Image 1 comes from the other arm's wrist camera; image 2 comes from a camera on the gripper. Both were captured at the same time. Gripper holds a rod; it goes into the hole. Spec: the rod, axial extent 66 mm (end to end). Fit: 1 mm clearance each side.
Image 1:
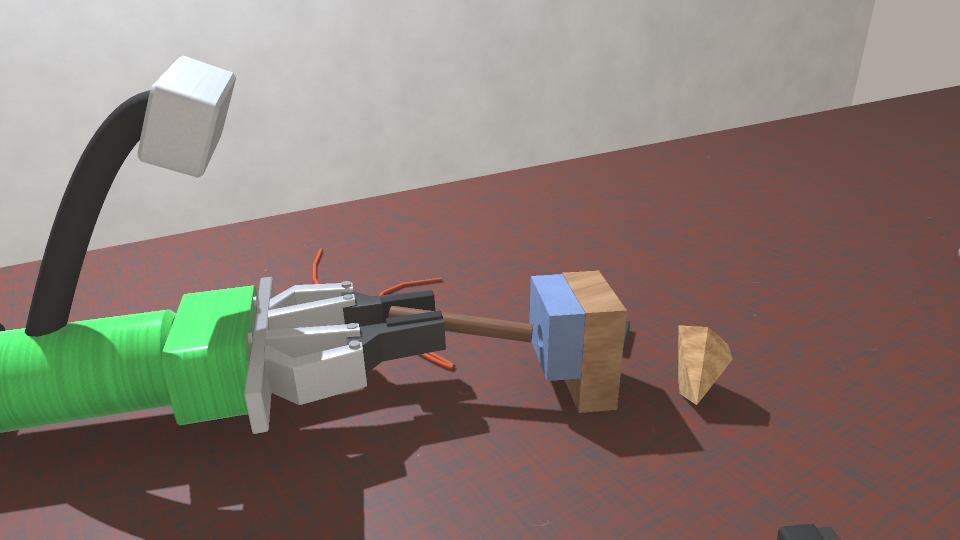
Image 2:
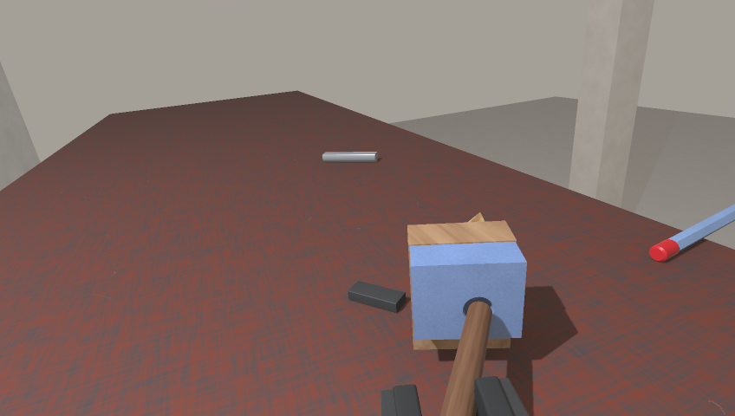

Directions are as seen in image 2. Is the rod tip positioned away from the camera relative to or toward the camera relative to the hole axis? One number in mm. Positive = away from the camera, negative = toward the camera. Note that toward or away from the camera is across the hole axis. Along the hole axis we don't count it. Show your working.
Image 2: tip at [480, 311], hole at [478, 309]
Image 1: tip at [532, 333], hole at [540, 336]
Let g be the gap along the axis, d the offset away from image 2's camera, and s the offset to the right in image 2
s ≈ 0.4 mm
In image 2 it looks 0.7 mm out along the axis: 0.61 g + 0.79 d = 0.7
In image 1 it looks 3.5 mm out along the axis: 0.98 g + 0.06 d - 0.19 s = 3.5
Solving: g = 3.8 mm, d = -2.0 mm
So: -2.0
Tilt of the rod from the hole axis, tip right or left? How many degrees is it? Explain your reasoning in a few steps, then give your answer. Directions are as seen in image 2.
Tip at [480, 311]
30 mm back along its center line: [468, 367]
If it were straight, that would be at [499, 375]
The difference has a component of 27.6 px left
At about 3.49 px/mm, that's 27.6 / 3.49 = 7.9 mm
Its rear end leans asin(7.9 / 30) = 15° that way, so its tip points right
So: right, 15°
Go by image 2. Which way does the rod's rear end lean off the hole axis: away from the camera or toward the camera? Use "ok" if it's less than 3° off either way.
toward
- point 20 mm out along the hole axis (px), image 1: [496, 339]
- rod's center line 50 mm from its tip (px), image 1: [424, 319]
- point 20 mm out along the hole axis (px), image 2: [489, 348]
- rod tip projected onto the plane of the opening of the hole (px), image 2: [478, 305]
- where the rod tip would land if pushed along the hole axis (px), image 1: [540, 332]
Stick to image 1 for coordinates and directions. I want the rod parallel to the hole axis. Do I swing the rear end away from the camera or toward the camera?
toward
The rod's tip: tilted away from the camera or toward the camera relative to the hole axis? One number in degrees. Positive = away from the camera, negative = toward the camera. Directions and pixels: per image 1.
-13
